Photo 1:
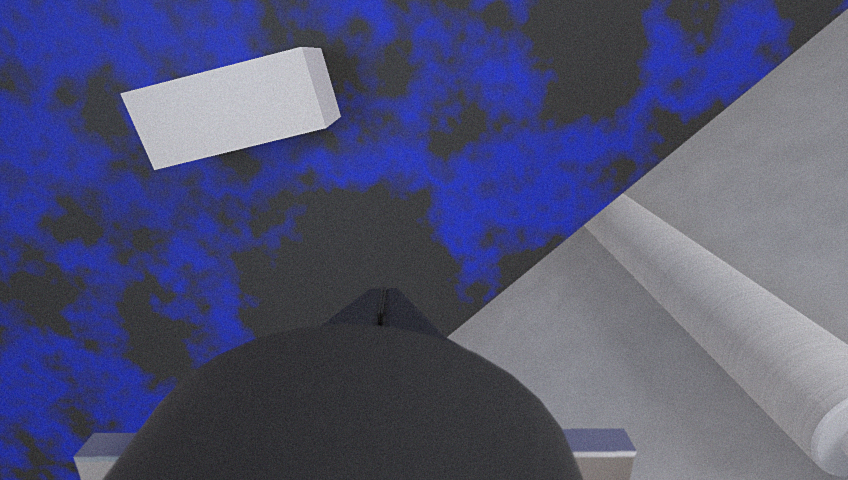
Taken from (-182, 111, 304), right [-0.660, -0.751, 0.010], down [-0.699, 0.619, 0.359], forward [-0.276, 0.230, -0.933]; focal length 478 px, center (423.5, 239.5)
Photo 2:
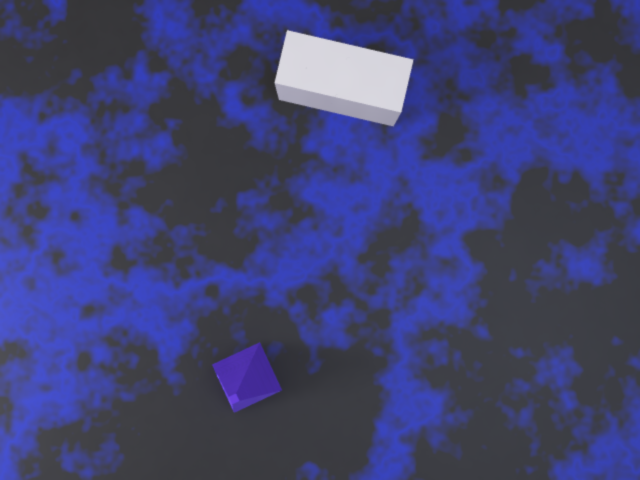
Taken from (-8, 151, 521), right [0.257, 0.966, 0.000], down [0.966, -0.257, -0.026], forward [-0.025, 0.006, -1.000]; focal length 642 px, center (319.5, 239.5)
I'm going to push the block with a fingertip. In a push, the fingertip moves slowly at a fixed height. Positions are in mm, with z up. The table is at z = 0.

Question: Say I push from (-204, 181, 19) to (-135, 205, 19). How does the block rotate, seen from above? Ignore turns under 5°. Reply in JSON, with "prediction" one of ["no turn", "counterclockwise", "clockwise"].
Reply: {"prediction": "counterclockwise"}
